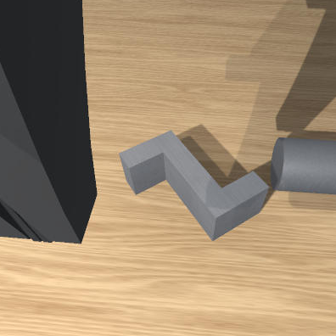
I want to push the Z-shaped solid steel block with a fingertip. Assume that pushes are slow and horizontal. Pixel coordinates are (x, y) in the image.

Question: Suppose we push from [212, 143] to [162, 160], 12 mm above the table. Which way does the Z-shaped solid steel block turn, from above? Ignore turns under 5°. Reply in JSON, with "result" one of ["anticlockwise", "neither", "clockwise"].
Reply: {"result": "anticlockwise"}
